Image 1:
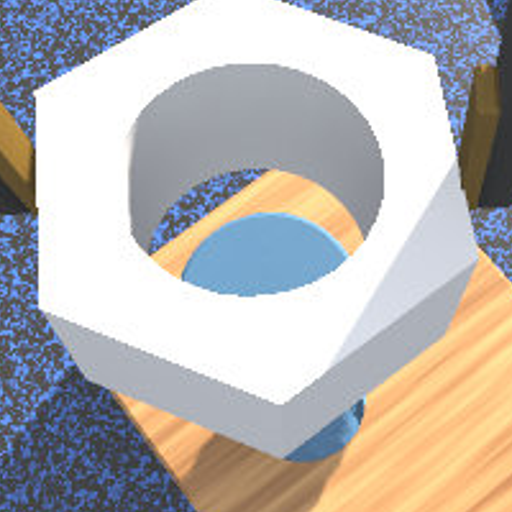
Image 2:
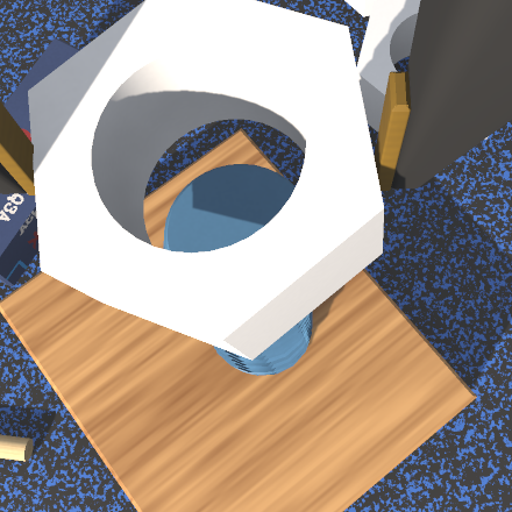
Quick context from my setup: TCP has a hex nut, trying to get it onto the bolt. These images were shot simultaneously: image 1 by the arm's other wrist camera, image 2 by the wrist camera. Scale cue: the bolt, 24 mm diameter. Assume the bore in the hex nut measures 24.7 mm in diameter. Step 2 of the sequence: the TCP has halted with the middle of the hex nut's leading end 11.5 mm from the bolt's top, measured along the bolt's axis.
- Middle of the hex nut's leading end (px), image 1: x=257, y=264
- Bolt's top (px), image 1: x=267, y=296
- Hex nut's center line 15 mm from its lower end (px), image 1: x=253, y=200
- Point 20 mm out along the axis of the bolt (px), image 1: x=246, y=236
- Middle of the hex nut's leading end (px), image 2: x=230, y=201
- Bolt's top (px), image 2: x=238, y=230
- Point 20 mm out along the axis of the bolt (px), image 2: x=225, y=176
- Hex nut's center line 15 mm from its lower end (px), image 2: x=207, y=163
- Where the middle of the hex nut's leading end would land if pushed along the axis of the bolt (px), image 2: x=237, y=230
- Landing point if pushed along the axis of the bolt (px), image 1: x=268, y=296
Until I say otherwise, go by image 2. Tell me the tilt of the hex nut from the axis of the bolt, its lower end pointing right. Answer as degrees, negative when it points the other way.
6
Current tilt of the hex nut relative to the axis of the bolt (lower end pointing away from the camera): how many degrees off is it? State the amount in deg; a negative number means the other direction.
3
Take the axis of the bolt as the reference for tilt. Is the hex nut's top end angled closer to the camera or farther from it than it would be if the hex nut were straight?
It's angled closer to the camera.
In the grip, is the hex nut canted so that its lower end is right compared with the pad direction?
Yes
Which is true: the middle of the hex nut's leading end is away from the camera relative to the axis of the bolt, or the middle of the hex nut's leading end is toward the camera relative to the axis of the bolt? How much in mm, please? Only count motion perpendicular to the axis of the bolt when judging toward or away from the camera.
Away, 0.1 mm
